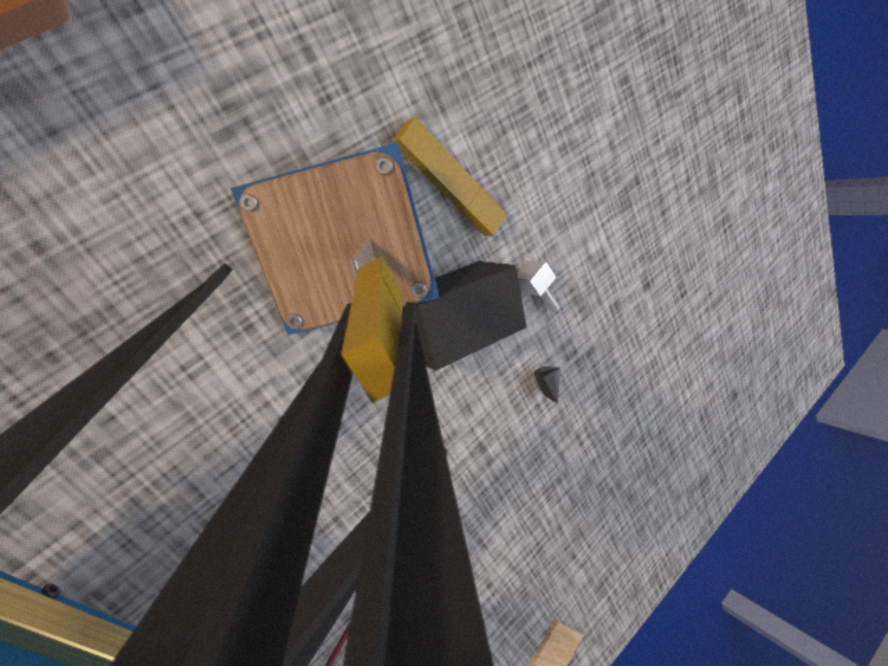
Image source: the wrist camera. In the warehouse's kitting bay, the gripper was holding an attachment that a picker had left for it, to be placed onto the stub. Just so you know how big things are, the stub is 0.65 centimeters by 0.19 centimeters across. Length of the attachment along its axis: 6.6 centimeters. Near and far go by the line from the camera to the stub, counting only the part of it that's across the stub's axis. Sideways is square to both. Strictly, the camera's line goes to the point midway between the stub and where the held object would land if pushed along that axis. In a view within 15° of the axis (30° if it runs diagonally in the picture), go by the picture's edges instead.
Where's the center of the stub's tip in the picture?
(355, 268)
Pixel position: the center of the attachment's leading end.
(379, 280)
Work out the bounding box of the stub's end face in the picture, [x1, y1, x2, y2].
[352, 260, 359, 277]
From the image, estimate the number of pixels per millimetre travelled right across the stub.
3.2
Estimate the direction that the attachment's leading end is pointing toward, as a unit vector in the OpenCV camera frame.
[-0.10, -0.38, 0.92]
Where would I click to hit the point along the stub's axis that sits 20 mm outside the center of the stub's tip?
(345, 285)
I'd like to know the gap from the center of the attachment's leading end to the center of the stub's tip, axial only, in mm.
2
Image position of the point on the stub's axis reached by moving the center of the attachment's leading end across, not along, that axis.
(354, 270)
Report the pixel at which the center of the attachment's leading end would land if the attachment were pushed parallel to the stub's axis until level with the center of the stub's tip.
(380, 278)
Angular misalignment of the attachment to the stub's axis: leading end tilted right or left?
Left
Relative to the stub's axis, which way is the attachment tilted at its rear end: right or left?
Right
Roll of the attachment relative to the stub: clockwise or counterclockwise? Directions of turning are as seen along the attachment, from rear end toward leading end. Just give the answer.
Counterclockwise
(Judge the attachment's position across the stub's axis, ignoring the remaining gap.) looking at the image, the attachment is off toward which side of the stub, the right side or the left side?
the right side
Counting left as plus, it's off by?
-8 mm
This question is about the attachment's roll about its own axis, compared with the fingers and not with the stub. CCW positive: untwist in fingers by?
-23°
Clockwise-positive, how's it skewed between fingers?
-23°
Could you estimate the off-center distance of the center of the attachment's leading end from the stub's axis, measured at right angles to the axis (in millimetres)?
8
